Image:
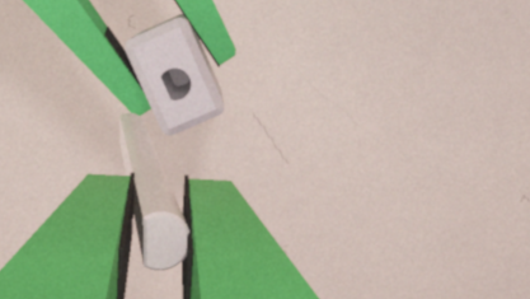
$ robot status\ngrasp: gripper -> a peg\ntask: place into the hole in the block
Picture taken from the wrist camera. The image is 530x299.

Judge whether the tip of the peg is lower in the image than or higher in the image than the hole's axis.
Lower
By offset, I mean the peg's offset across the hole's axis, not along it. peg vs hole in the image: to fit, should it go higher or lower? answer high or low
high
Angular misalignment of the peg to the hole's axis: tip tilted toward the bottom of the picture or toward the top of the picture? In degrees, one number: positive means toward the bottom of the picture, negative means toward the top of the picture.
1
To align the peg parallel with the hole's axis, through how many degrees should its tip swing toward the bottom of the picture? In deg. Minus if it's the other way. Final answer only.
-1
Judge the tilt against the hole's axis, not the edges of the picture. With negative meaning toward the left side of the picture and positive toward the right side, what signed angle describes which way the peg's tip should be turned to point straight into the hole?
+9°
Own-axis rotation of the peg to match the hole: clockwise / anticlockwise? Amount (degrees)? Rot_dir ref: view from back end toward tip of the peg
Anticlockwise, 24 degrees
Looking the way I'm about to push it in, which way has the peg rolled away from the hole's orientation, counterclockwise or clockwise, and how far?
Clockwise, 24°.
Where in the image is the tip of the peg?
(129, 128)
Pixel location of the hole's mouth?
(174, 84)
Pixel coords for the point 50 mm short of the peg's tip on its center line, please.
(144, 183)
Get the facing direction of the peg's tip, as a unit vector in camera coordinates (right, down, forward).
[-0.11, -0.09, 0.99]
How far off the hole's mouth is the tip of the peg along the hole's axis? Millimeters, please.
Hard to tell from nearly end-on: roughly 15 to 35 mm. A side view would settle it.
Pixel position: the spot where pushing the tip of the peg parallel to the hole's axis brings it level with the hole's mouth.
(139, 109)
